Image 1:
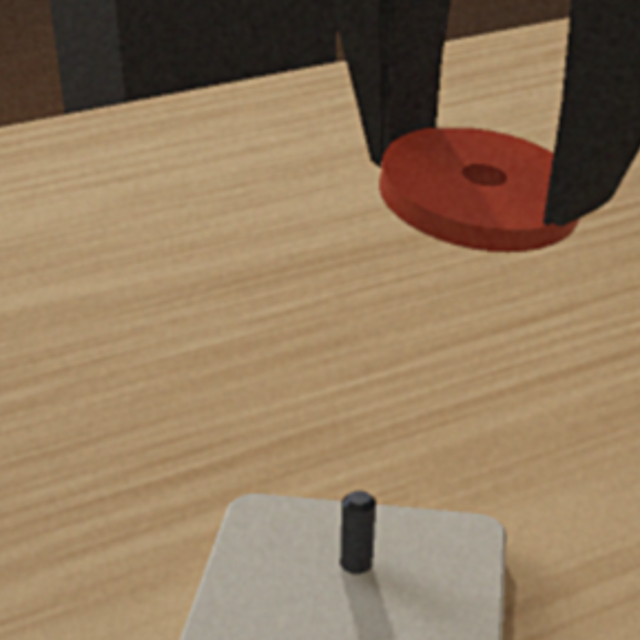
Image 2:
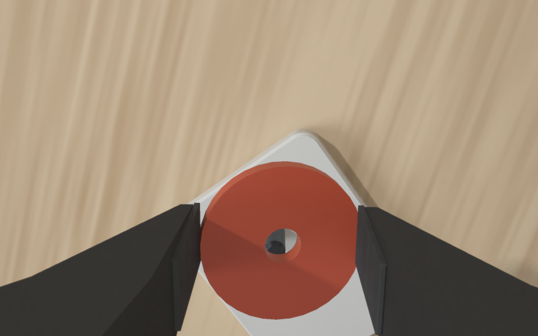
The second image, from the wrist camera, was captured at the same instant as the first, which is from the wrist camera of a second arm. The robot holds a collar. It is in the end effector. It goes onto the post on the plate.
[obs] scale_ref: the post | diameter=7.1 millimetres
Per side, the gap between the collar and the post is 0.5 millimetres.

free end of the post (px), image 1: [359, 496]
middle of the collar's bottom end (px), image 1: [478, 199]
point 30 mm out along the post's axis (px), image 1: [365, 361]
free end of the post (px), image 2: [274, 252]
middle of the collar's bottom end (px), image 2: [279, 237]
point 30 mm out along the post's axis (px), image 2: [273, 297]
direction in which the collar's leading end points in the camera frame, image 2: [-0.16, -0.27, 0.95]
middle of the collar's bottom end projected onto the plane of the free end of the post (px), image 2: [279, 172]
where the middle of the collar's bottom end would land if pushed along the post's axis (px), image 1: [450, 446]

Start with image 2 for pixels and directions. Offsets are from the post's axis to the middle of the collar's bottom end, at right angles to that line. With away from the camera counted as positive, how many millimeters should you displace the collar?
26.7 mm

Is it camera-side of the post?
Yes.

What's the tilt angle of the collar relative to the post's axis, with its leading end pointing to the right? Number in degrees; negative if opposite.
-10.1

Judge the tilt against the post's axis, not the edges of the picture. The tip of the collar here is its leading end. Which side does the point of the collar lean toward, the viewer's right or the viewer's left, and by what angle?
The viewer's left, 10.1°

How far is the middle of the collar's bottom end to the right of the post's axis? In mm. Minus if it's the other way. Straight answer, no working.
1.3

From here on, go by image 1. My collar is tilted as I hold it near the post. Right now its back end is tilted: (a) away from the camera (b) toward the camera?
b

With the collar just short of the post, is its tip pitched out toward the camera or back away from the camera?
Back away from the camera
